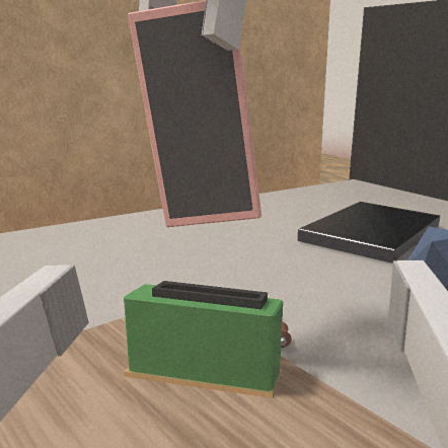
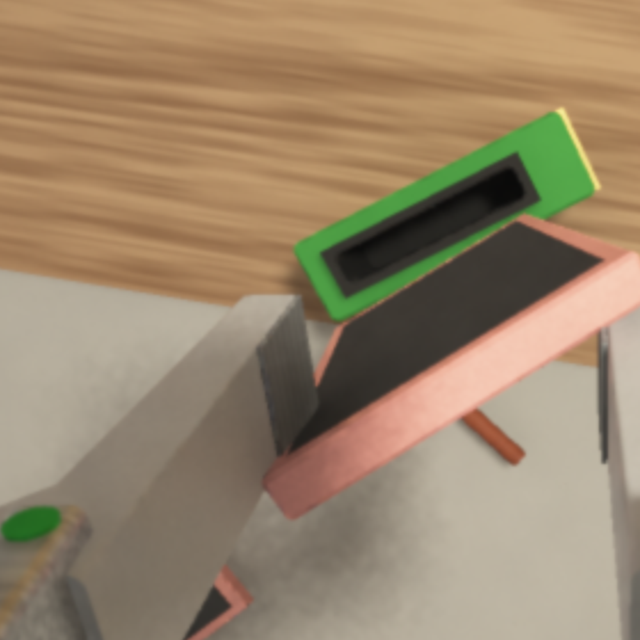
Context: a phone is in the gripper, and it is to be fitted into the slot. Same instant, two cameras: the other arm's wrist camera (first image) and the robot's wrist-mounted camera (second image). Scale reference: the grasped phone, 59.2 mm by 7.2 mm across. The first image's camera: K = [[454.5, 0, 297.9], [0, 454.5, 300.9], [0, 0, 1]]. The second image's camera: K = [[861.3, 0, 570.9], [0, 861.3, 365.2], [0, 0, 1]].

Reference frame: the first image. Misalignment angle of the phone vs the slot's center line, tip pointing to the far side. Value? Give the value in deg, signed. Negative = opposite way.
-6

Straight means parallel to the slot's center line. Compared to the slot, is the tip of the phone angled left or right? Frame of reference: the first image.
Right.

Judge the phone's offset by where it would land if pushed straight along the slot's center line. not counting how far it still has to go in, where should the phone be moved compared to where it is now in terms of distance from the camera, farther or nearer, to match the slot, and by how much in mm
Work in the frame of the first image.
nearer, 13 mm

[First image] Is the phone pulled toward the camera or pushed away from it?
pushed

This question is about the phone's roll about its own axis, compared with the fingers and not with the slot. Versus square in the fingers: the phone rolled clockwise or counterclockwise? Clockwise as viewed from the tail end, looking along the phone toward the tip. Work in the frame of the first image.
counterclockwise

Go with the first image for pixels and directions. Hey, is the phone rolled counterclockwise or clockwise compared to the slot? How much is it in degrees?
counterclockwise, 4°
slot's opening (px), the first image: [210, 290]
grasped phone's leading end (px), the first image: [213, 222]
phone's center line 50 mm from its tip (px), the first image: [200, 136]
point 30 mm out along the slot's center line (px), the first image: [210, 242]
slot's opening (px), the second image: [429, 226]
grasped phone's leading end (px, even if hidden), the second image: [437, 282]
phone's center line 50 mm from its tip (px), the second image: [444, 311]
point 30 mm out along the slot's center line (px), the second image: [411, 236]
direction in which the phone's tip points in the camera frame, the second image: [-0.18, -0.21, 0.96]
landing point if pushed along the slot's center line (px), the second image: [457, 262]
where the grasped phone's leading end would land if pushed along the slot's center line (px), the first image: [214, 283]

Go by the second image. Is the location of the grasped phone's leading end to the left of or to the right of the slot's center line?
right
